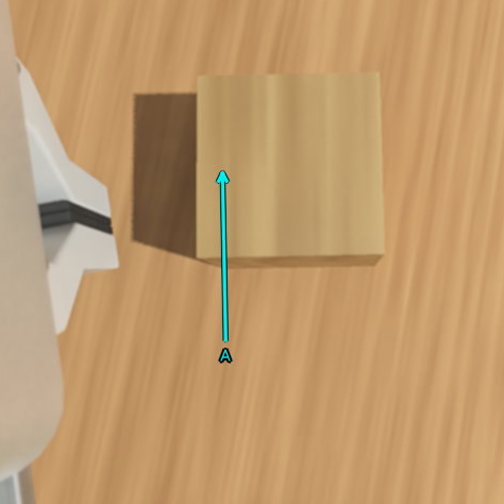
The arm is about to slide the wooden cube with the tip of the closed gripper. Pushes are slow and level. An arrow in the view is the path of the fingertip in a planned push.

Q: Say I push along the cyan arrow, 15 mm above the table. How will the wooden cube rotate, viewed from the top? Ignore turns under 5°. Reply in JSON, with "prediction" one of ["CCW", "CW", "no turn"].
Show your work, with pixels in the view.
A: The push goes from (225, 340) to (222, 173).
In the view, it goes mostly up.
The center of mass is at (295, 180). Projected to the push's height, it's at (296, 184).
The push's line passes left of the center of mass.
Pushing up, left of the center of mass, turns it clockwise.
Answer: {"prediction": "CW"}
